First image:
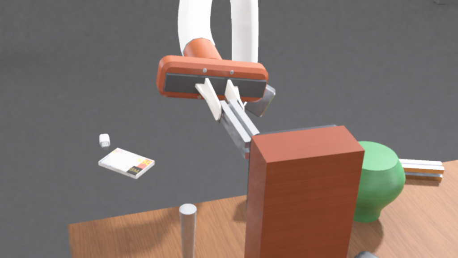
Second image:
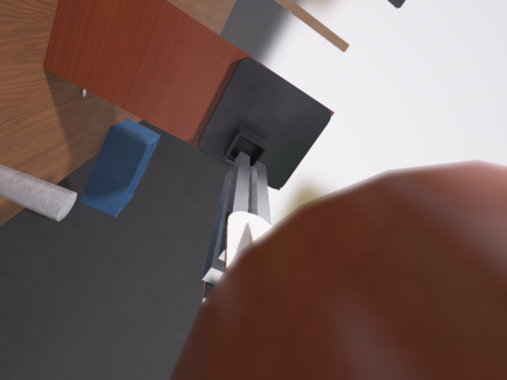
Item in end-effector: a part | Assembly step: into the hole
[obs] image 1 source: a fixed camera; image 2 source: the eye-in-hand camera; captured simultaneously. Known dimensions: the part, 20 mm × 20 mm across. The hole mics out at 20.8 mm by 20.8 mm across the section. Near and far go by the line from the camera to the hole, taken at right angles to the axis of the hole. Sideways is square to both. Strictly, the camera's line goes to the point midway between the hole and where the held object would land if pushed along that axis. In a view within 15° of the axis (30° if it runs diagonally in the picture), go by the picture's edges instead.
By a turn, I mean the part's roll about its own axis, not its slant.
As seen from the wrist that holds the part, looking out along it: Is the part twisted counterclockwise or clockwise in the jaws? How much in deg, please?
Clockwise, 11°

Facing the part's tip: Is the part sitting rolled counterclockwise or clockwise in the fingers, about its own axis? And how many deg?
Counterclockwise, 11°

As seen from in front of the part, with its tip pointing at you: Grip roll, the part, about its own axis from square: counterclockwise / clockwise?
Counterclockwise

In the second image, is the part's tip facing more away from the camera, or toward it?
Away
